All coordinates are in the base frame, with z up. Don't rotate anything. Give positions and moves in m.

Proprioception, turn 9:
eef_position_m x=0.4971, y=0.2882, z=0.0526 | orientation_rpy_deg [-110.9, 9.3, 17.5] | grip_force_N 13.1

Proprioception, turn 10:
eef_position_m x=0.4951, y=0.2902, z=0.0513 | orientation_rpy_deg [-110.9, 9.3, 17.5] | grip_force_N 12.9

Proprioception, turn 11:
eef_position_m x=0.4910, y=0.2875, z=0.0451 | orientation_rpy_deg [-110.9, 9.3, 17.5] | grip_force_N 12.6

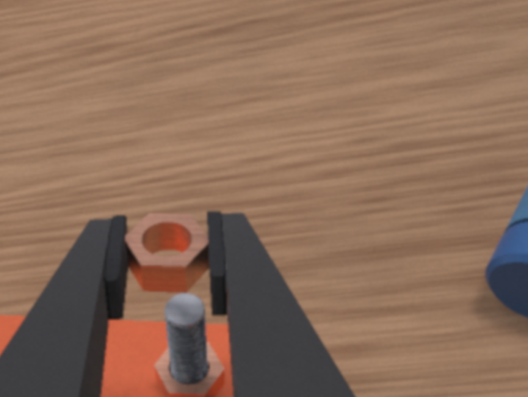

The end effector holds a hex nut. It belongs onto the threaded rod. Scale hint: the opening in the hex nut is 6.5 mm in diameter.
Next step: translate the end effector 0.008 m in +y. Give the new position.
x=0.4910, y=0.2955, z=0.0451
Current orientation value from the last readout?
[-110.9, 9.3, 17.5]
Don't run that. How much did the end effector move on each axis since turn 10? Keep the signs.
x=-0.0041, y=-0.0027, z=-0.0062
